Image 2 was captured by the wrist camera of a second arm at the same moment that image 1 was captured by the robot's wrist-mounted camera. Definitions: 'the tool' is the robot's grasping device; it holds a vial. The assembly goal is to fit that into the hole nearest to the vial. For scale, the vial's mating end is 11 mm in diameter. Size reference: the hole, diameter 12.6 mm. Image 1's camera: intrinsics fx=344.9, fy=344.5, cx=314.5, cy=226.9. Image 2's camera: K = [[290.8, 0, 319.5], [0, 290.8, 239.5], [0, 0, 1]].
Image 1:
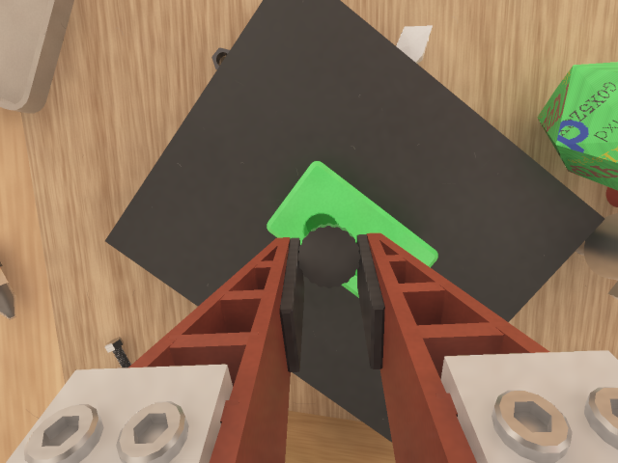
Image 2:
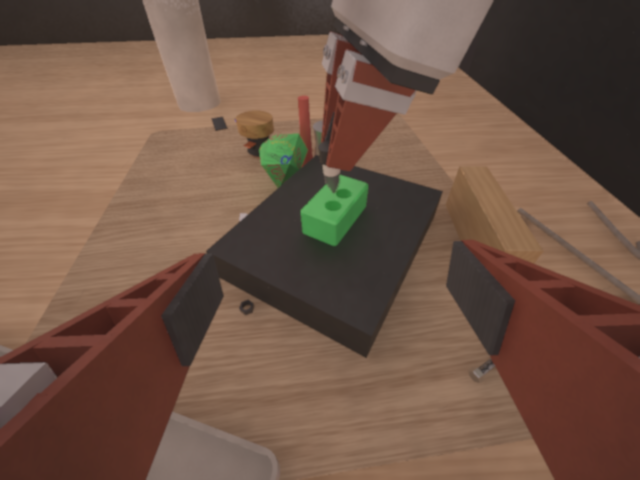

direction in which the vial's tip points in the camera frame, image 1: [0.05, -0.07, 1.00]
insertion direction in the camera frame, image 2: [0.02, 0.70, 0.72]
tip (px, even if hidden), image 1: (330,239)
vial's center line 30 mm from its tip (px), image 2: (330,156)
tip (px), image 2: (334,192)
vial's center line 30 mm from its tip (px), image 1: (329,252)
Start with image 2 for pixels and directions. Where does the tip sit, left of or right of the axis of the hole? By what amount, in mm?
right, 0.5 mm
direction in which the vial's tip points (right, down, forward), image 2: [0.13, 0.67, 0.74]
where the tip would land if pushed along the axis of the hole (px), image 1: (329,234)
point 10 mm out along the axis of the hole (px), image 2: (333,194)
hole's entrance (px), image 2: (333,205)
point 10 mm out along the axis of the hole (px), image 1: (321,237)
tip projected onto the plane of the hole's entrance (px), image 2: (334,202)
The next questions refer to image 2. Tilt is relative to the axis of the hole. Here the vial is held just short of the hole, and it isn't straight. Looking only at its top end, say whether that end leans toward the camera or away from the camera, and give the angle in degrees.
Toward the camera, 2°
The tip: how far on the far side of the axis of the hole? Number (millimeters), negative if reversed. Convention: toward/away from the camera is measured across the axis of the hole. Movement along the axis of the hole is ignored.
+3.1
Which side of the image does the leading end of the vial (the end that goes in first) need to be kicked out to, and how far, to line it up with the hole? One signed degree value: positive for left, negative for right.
6°
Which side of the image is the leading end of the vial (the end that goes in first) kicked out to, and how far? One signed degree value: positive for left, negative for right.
-6°
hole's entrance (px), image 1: (321,231)
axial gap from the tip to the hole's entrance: 9.0 mm
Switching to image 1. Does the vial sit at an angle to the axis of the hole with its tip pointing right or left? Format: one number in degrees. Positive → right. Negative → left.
+1
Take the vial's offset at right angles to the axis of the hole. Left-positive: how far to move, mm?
3.0 mm
